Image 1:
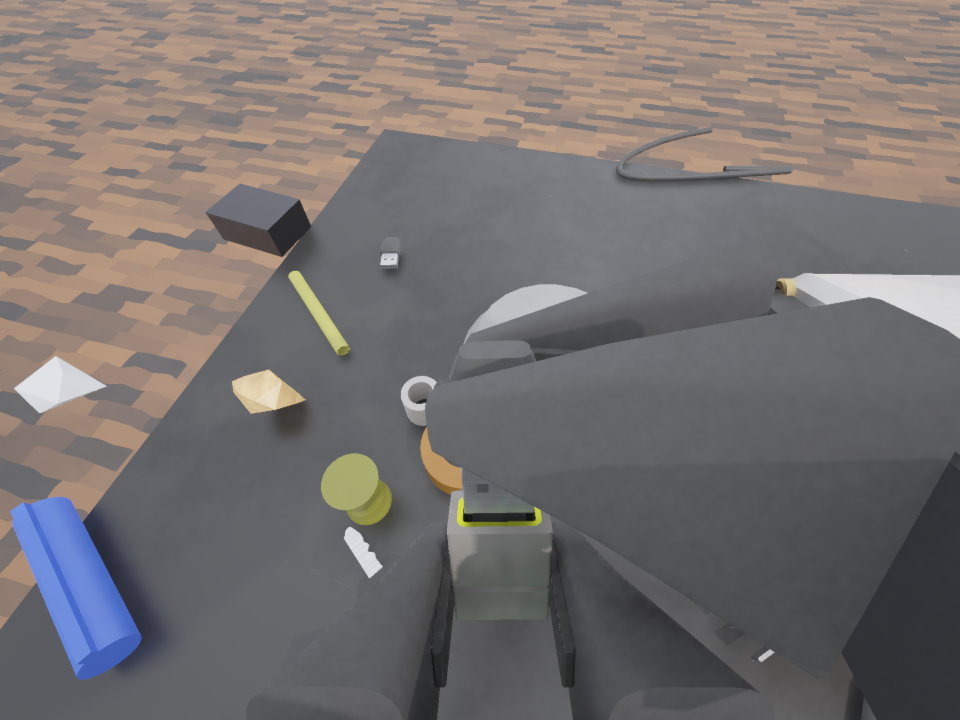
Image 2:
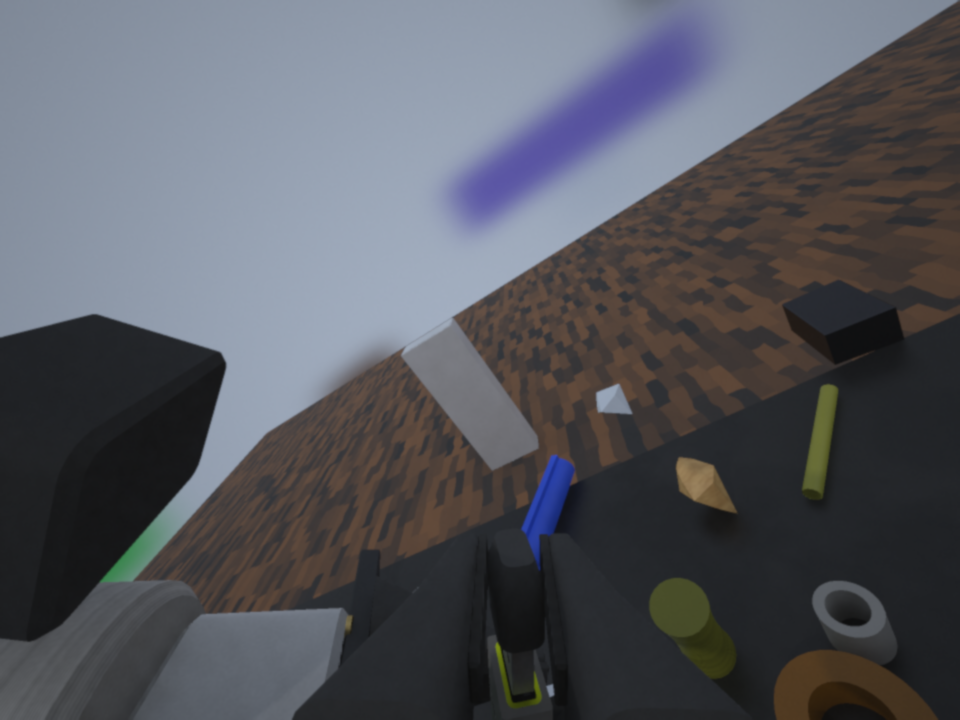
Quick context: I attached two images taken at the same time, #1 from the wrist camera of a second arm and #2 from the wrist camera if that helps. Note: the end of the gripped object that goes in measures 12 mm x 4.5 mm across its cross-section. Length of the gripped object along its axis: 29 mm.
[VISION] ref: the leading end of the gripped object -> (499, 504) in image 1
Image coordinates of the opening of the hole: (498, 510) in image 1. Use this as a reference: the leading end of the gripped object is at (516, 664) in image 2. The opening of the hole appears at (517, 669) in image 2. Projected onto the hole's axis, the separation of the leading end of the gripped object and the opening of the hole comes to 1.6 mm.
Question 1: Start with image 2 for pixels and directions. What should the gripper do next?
It's lined up and straight, so guide it straight in.
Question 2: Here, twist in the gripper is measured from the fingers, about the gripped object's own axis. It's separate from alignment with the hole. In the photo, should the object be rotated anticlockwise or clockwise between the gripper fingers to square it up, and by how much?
It should be rotated 12° clockwise between the fingers.
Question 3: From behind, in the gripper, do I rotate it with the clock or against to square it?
with
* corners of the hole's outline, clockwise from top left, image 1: (463, 500), (533, 499), (536, 521), (462, 522)
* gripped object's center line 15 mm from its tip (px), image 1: (497, 432)
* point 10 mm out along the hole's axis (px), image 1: (497, 465)
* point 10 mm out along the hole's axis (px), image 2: (516, 632)
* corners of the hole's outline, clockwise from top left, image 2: (499, 644), (521, 640), (537, 698), (512, 704)
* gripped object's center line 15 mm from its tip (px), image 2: (515, 607)
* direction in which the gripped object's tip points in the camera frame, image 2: [0.04, 0.96, 0.26]
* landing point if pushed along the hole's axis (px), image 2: (516, 670)
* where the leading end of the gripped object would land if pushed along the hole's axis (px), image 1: (499, 511)
